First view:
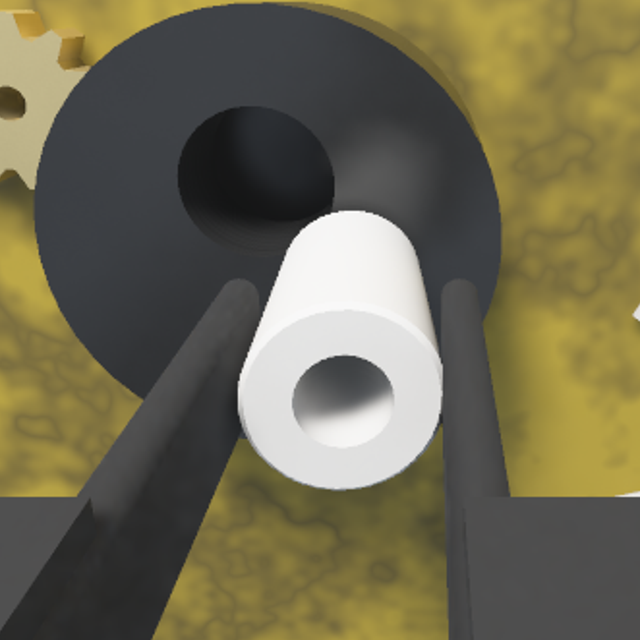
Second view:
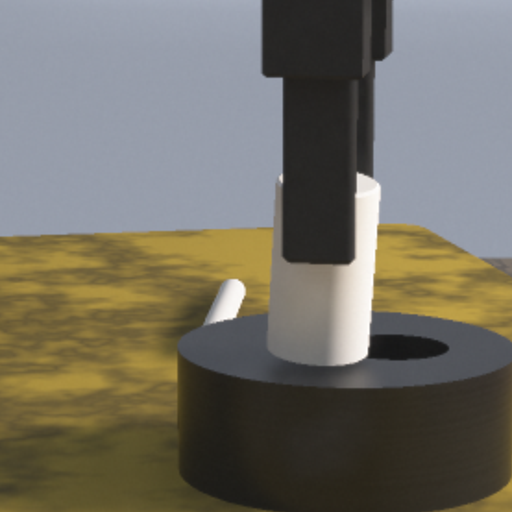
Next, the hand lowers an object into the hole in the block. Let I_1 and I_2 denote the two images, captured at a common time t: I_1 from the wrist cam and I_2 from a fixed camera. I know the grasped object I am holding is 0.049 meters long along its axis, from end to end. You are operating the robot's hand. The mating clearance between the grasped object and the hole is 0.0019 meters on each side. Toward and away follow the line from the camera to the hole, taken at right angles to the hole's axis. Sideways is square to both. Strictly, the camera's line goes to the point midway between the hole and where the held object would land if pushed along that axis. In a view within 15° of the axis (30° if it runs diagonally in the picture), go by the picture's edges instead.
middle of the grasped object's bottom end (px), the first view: [351, 276]
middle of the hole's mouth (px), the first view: [256, 183]
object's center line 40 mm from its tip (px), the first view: [345, 370]
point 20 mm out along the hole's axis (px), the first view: [227, 215]
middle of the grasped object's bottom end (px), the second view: [317, 348]
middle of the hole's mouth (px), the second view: [393, 347]
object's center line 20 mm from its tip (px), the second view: [321, 281]
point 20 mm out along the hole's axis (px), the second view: [395, 279]
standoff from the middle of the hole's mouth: 3.1 mm
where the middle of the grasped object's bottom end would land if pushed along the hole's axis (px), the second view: [317, 359]
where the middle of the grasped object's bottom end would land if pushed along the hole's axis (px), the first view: [353, 271]
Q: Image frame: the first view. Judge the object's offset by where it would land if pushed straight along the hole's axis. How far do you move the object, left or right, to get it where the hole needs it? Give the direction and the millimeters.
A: 26.6 mm left
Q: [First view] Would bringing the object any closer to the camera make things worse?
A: No
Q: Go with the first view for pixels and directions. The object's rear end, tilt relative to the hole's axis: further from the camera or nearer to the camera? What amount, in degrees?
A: nearer, 6°
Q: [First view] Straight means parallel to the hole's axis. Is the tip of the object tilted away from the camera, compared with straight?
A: Yes
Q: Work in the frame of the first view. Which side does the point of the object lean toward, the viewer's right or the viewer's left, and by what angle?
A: The viewer's left, 3°
